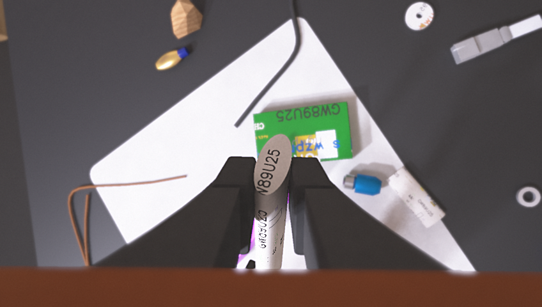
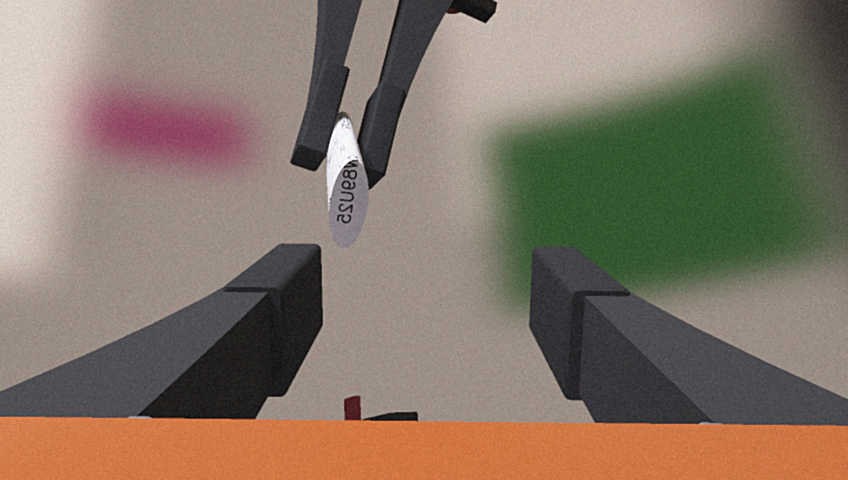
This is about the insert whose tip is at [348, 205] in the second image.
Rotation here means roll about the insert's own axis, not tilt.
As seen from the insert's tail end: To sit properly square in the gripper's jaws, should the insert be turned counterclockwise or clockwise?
Counterclockwise
